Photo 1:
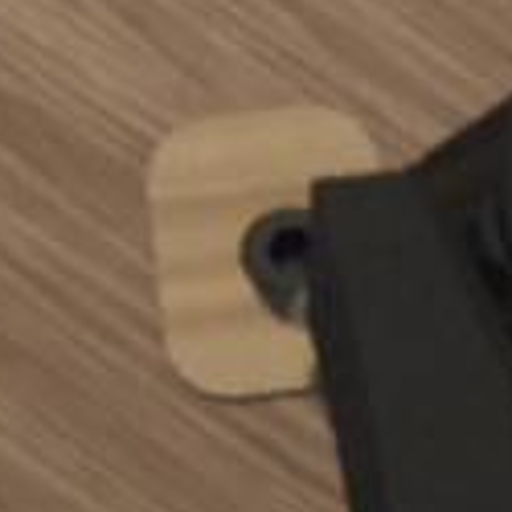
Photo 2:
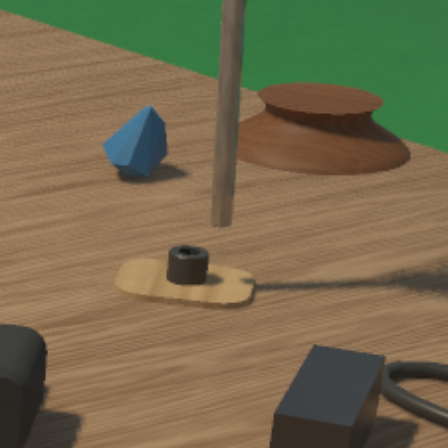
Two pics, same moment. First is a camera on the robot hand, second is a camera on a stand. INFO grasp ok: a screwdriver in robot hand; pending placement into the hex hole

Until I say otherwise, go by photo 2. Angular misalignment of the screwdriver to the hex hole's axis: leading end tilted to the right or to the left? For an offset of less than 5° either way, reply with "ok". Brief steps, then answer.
Leading end at (221, 225)
50 mm back along its center line: (230, 63)
If it were straight, that would be at (240, 64)
The difference has a component of 9.4 px to the left
At about 3.44 px/mm, that's 9.4 / 3.44 = 2.7 mm
Its rear end leans asin(2.7 / 50) = 3° that way, so its leading end points to the right
Answer: ok
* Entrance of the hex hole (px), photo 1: (291, 249)
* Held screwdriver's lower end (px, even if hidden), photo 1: (312, 310)
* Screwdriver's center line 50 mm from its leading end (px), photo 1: (389, 284)
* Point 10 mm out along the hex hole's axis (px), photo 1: (302, 247)
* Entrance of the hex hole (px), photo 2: (189, 251)
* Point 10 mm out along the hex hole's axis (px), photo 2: (192, 220)
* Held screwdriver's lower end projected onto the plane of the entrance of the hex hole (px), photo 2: (217, 254)
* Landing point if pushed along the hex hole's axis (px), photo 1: (300, 310)

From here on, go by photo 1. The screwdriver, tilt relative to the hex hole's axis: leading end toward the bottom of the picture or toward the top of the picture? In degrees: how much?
Down, 3°

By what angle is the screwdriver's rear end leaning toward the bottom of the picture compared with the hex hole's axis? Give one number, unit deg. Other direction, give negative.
-3

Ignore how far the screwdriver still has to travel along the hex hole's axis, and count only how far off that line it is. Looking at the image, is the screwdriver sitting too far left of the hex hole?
No
